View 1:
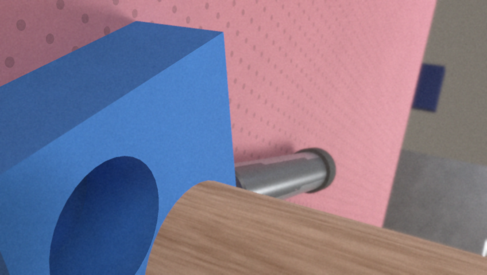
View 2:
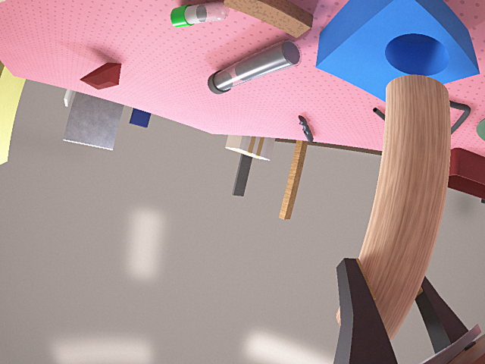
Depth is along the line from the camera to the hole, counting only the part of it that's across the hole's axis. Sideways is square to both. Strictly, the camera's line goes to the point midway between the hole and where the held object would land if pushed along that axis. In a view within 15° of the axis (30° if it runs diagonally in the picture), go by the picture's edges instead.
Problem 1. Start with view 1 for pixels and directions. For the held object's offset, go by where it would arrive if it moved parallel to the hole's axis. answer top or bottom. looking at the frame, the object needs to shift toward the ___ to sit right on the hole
bottom
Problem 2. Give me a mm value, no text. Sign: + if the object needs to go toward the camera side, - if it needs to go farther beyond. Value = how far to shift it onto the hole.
1
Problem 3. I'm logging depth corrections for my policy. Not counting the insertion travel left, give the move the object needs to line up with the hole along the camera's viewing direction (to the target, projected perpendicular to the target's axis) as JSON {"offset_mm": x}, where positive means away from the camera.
{"offset_mm": -1}
